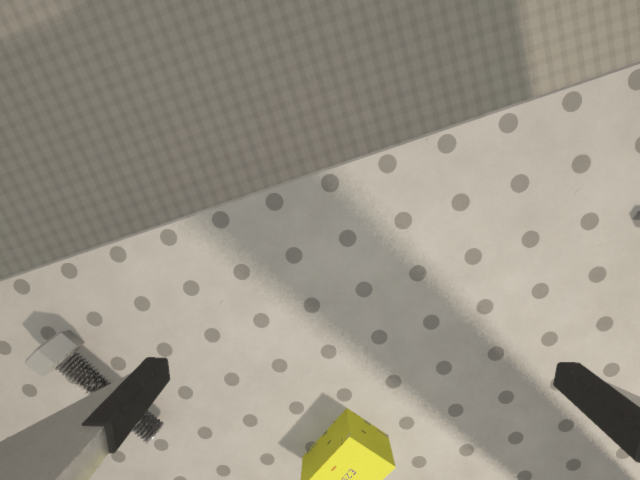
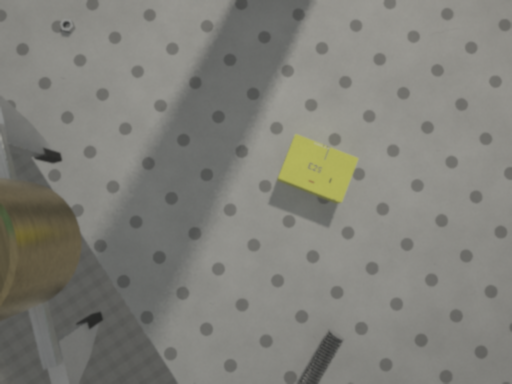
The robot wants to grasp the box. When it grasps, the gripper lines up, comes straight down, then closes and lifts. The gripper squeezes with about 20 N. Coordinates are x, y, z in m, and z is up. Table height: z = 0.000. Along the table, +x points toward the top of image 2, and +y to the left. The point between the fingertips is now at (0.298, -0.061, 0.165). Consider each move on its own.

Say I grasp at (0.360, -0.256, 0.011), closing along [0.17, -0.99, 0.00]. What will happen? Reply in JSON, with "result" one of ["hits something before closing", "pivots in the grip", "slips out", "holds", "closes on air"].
{"result": "holds"}

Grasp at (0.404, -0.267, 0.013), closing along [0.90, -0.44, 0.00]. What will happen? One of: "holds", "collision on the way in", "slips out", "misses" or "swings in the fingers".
collision on the way in

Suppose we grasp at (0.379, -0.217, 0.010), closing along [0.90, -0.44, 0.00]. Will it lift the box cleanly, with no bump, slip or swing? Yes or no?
No

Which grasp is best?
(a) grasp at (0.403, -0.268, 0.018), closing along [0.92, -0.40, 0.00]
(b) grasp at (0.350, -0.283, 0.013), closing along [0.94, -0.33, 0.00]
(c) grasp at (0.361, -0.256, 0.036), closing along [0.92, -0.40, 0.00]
(b)

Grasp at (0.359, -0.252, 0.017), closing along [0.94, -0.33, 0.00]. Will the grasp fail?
No

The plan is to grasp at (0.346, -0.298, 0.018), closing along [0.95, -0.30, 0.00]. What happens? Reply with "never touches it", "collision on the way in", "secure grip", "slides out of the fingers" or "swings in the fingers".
never touches it
